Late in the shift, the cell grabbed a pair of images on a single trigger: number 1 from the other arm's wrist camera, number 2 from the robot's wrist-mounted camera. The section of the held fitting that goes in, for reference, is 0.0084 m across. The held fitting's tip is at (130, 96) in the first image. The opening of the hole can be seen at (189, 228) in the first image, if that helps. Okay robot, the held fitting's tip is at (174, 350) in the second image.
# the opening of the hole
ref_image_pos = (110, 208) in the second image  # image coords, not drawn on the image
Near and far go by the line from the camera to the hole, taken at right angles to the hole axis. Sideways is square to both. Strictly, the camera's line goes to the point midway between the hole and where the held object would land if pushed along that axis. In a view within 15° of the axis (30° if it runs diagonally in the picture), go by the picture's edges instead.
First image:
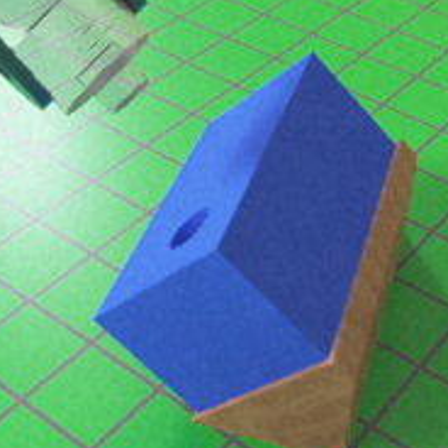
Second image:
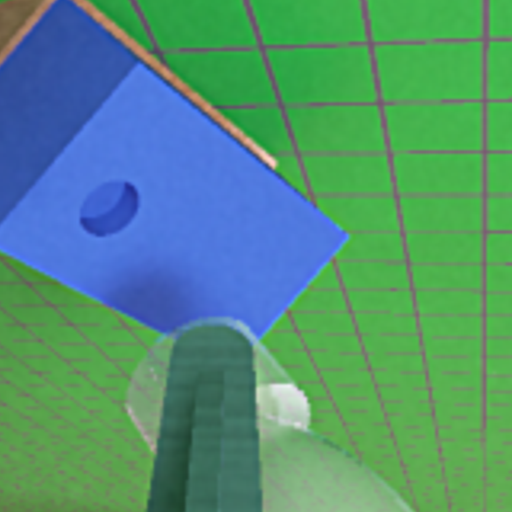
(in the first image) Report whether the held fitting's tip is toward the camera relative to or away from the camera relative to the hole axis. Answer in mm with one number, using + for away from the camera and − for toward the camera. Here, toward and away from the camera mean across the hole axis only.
-1
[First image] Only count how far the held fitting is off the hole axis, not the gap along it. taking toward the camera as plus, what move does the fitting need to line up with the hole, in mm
-1 mm
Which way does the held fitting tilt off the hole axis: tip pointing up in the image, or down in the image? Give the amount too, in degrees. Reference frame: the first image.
0.5° down
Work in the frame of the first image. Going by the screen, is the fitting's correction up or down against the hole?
The correction is down on the screen.
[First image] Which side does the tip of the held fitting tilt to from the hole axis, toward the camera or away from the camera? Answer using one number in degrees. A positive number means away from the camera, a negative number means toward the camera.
0.4
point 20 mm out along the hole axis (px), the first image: (105, 146)
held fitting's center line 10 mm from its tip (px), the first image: (86, 51)
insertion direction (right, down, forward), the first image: [0.67, 0.68, 0.31]
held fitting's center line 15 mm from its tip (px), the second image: (230, 426)
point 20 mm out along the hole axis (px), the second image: (174, 286)
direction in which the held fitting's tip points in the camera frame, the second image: [-0.52, -0.51, 0.68]
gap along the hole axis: 23 mm
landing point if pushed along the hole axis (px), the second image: (102, 257)
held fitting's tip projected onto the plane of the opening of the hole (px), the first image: (226, 192)
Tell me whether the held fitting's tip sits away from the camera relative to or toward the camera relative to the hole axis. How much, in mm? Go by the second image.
7 mm away
